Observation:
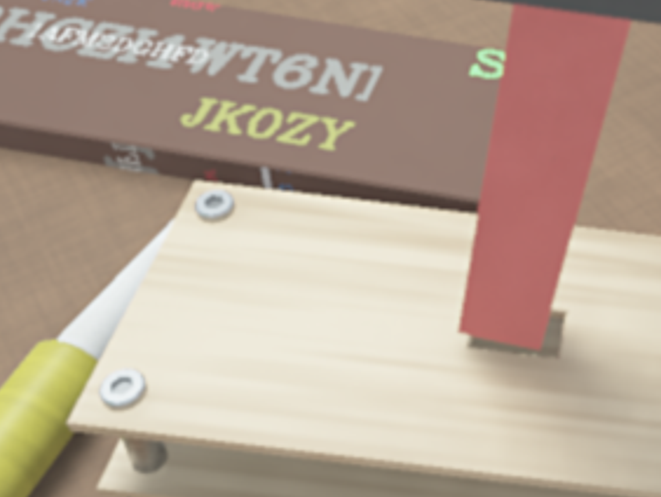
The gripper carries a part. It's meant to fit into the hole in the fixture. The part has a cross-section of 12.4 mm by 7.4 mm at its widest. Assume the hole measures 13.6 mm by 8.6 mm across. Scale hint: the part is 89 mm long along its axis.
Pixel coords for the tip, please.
[503, 319]
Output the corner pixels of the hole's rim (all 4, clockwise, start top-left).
[479, 300], [566, 310], [558, 357], [468, 346]
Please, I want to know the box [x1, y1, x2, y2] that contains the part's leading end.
[457, 290, 548, 350]
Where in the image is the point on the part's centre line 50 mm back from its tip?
[553, 99]
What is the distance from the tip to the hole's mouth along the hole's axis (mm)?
3.4 mm
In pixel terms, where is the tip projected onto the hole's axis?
[518, 314]
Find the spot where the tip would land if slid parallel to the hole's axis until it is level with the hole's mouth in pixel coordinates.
[503, 333]
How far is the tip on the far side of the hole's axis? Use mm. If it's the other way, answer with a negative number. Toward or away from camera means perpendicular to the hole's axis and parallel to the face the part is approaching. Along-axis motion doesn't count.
-0.9
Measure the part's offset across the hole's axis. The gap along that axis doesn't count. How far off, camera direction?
0.9 mm too close to the camera.
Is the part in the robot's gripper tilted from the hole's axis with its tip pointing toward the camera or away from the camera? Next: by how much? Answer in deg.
Away, 6 deg
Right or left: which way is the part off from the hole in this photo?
It's off to the left.
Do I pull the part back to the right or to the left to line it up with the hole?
right
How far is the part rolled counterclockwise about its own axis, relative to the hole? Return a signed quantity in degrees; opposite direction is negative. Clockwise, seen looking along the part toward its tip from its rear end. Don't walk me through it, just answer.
-1
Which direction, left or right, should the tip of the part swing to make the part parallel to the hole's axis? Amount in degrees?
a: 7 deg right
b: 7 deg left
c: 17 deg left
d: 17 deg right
a
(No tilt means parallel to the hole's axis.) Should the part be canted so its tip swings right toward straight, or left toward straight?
Right
